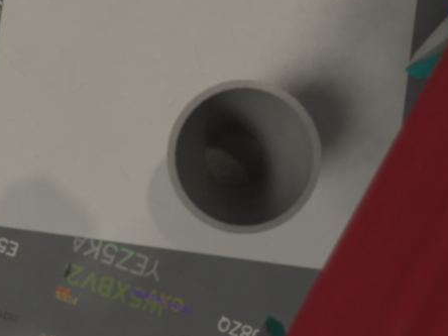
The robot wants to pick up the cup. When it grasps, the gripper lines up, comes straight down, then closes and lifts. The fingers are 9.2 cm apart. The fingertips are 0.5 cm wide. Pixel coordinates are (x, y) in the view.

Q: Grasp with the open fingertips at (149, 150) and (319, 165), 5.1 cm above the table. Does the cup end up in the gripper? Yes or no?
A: Yes
